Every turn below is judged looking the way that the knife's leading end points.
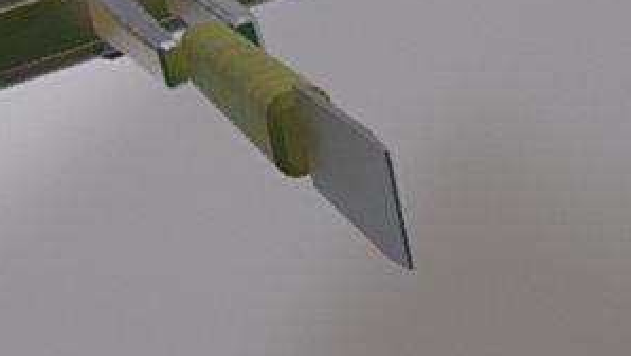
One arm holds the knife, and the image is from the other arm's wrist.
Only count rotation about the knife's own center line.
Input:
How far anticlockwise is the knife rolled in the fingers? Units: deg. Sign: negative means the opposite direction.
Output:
4
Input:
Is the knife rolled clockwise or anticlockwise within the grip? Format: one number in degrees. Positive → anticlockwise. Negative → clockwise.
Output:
4
